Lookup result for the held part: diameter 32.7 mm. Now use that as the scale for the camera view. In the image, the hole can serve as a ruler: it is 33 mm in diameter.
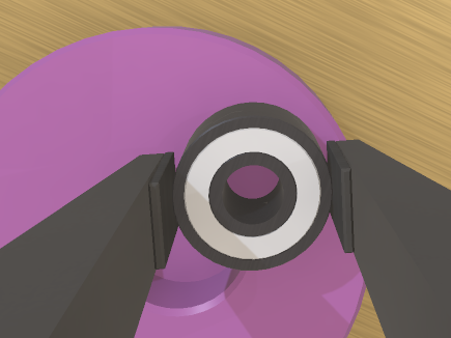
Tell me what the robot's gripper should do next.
Swing the held part's rear end 3 degrees left, pivoting on its leading end. Shift the held part 12.5 mm left and 20.9 mm away from the camera. Then guide it straight in.
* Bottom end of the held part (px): (252, 172)
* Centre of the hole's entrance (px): (176, 242)
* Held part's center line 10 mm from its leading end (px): (253, 190)
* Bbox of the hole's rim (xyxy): [105, 172, 247, 311]
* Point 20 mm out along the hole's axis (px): (155, 295)
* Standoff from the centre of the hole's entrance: 1.1 mm
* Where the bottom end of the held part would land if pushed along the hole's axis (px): (253, 170)
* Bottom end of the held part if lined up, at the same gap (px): (175, 244)
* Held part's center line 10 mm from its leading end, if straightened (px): (251, 188)
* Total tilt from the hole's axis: 3 degrees
